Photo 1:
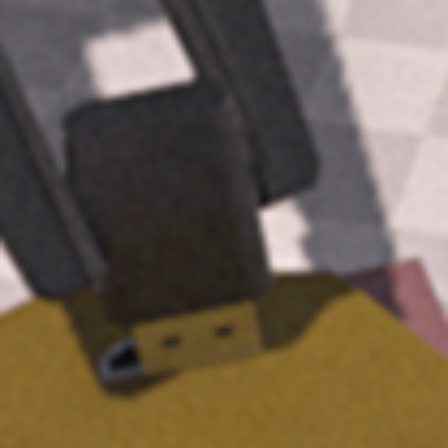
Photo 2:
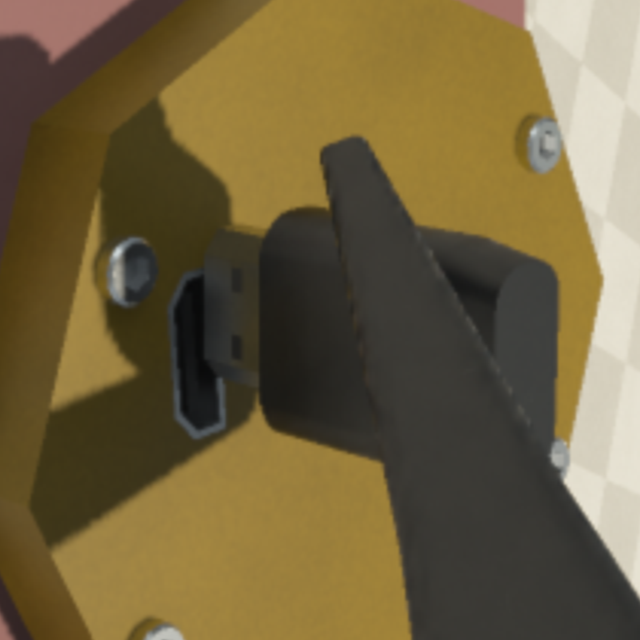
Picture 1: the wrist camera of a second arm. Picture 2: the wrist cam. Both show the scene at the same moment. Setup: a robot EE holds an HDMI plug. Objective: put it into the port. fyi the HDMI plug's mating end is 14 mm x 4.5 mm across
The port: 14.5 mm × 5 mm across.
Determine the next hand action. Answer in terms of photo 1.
Turn the HDMI plug 4.0° anticlockwise, as seen from its back end. Shift the HDMI plug 4.3 mm to the left and 3.2 mm away from the viewer. Then push it straight in.

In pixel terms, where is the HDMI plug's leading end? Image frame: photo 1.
[203, 354]

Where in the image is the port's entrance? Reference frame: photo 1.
[165, 348]

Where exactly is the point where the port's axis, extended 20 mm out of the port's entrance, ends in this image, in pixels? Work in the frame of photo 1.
[132, 209]

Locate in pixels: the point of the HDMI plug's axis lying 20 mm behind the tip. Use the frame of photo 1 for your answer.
[168, 214]

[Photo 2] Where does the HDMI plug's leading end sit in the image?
[220, 301]

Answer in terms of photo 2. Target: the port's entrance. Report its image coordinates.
[196, 354]

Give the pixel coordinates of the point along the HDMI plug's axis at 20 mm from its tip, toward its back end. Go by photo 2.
[389, 341]

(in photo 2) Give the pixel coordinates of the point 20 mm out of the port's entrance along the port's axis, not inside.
[363, 395]

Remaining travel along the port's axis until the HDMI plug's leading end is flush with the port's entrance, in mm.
0.3 mm

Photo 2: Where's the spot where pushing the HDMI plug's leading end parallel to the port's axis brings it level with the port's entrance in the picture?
[218, 301]

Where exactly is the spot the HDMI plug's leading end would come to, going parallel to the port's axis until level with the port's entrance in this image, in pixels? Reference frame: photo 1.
[203, 355]
